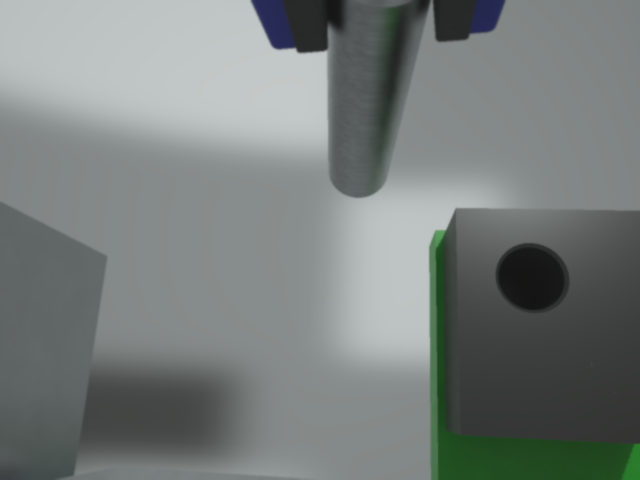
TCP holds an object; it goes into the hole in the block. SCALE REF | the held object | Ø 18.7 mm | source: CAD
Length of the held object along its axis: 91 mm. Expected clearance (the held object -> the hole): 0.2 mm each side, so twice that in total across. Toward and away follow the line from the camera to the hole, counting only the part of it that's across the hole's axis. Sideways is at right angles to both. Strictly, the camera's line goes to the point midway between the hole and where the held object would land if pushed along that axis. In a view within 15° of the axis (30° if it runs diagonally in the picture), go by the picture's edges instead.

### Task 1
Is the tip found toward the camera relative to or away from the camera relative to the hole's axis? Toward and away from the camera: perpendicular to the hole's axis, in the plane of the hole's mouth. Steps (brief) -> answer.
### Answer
Tip at [358, 171], hole at [532, 277]
Gap along the axis ≈ 1.5 mm
Pushed straight in, it lands at [358, 173]
Its miss has a component of 34.2 px away from the camera
Scale that way ≈ 3.11 px/mm
Offset = 34.2 / 3.11 = 11.0 mm
=> away
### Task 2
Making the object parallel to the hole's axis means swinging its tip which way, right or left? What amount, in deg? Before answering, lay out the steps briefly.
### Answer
Tip at [358, 171]
50 mm back along its center line: [367, 87]
If it were straight, that would be at [354, 87]
The difference has a component of 12.2 px right
At about 4.23 px/mm, that's 12.2 / 4.23 = 2.9 mm
Its back end leans asin(2.9 / 50) = 3° that way, so its tip points left
=> right, 3°
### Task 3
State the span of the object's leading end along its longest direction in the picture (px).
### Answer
49 px
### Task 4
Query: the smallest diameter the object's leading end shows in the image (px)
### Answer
45 px
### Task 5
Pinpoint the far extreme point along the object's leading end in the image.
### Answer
[367, 151]
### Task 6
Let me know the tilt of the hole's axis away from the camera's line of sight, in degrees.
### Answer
20°
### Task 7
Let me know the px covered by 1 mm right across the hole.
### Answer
3.6
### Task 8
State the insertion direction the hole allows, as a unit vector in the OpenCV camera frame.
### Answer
[0.08, 0.28, 0.96]
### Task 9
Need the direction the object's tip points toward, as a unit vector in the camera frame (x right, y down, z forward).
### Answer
[0.02, 0.28, 0.96]
